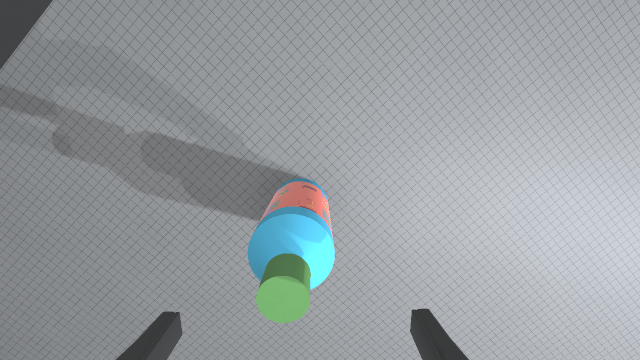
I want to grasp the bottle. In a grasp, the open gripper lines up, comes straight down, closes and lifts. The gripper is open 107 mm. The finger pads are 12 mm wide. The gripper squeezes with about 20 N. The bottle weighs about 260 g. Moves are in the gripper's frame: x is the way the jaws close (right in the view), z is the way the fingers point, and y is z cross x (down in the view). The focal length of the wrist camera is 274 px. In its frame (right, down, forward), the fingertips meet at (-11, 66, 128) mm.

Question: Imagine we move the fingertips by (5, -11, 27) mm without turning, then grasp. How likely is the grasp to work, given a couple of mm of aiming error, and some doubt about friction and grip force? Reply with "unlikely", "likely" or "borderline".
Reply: borderline

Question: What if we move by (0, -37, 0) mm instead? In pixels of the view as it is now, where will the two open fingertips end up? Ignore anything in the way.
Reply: (171, 249) and (416, 246)

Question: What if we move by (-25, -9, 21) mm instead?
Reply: (151, 280) and (352, 278)
